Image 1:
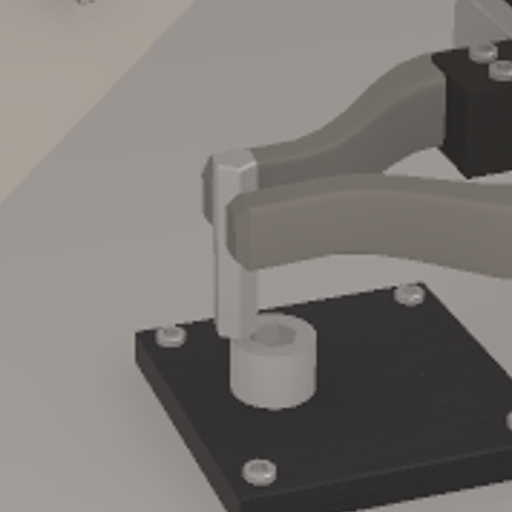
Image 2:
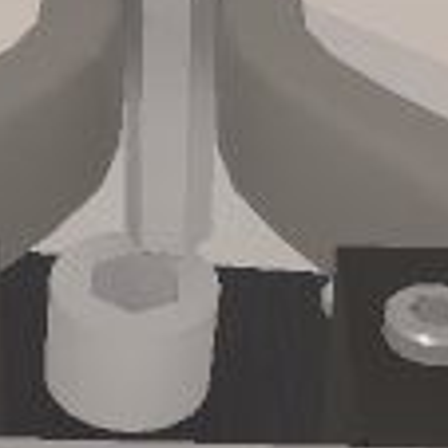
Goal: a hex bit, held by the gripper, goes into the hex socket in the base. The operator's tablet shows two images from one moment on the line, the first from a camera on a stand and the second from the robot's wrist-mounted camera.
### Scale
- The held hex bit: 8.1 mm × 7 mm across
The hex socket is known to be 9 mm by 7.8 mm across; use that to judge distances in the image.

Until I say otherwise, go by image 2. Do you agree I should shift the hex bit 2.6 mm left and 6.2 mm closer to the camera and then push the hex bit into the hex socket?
No. Tilt the hex bit's top 3.4° right, pivoting on its tip. Roll it 22.0° clockwise, as seen from its top. Then make that move, and push it straight in.
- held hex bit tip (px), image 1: (236, 329)
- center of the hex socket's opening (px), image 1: (273, 334)
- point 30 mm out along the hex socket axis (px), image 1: (275, 183)
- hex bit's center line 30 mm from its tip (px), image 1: (235, 183)
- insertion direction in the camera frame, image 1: [0.05, 0.88, 0.48]
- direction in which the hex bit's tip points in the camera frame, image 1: [0.07, 0.84, 0.53]
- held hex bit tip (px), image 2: (167, 236)
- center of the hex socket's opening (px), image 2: (135, 282)
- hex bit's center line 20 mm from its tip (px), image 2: (171, 47)
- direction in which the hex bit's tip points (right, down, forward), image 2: [-0.01, 0.90, 0.43]
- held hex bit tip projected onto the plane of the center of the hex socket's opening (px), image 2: (166, 243)
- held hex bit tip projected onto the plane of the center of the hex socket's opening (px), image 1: (236, 333)

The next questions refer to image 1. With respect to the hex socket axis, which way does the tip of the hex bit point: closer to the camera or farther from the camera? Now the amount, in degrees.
farther, 3.8°

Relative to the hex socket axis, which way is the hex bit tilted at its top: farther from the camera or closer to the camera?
closer
